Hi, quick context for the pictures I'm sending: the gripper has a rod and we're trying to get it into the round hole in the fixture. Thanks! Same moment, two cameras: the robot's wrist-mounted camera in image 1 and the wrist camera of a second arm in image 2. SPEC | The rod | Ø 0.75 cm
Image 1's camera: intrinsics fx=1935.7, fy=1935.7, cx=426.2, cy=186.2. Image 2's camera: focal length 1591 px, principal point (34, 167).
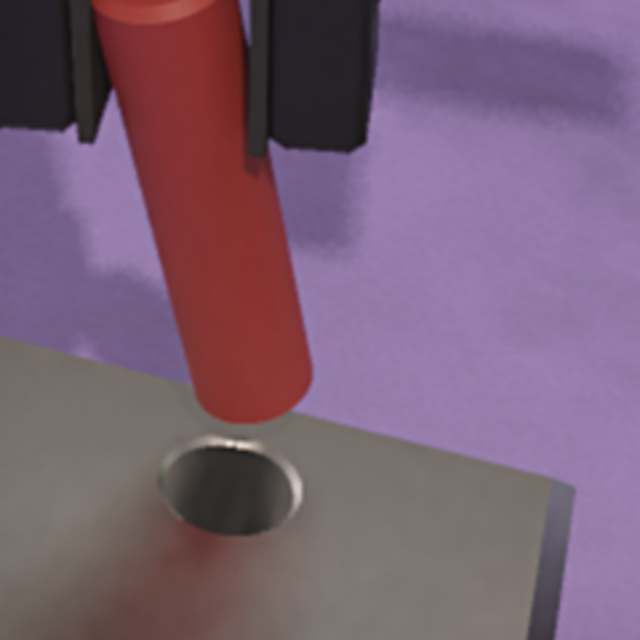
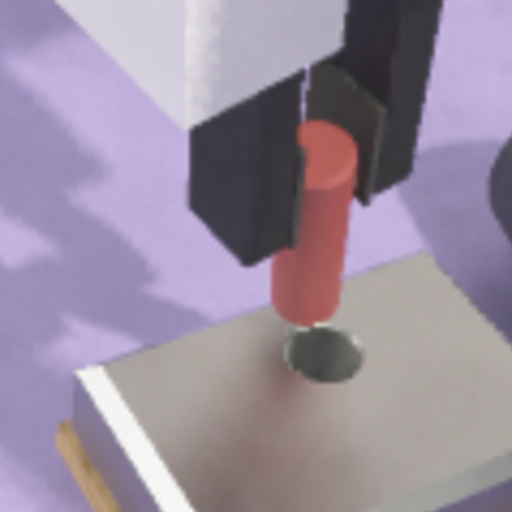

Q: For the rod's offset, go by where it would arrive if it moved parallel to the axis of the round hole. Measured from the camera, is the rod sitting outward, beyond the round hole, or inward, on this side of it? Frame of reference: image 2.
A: Outward
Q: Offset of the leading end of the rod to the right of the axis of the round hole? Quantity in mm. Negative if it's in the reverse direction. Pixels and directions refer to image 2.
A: -3.3
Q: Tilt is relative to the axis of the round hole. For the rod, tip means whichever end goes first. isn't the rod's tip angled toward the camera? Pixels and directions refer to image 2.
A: no
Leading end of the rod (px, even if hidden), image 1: (255, 384)
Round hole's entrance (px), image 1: (230, 484)
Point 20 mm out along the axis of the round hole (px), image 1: (278, 222)
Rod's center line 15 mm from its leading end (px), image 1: (214, 210)
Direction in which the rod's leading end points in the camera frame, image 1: [0.10, 0.73, 0.67]
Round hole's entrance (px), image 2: (323, 352)
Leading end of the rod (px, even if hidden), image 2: (305, 297)
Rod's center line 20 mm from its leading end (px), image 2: (311, 212)
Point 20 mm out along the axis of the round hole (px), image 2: (354, 225)
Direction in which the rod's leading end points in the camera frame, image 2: [0.11, 0.50, 0.86]
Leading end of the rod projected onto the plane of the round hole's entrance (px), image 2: (299, 322)
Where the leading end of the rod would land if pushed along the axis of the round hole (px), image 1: (245, 435)
